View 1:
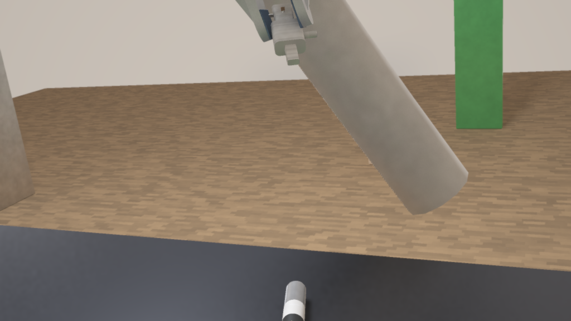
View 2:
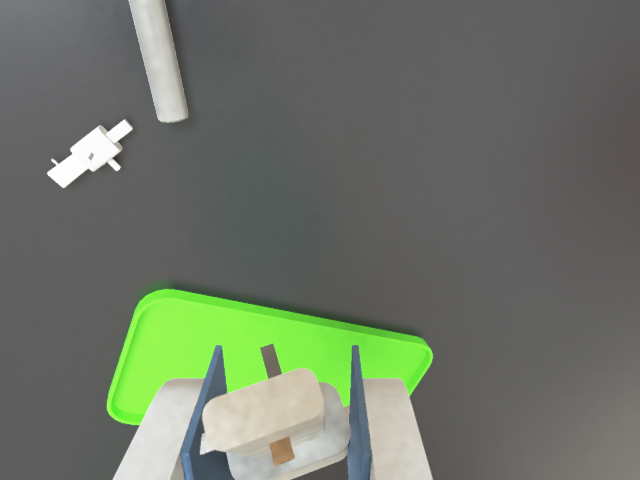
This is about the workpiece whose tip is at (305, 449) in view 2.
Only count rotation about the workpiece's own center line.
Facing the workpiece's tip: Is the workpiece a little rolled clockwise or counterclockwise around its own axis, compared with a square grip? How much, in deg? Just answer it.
19° clockwise
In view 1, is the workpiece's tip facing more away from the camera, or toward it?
toward
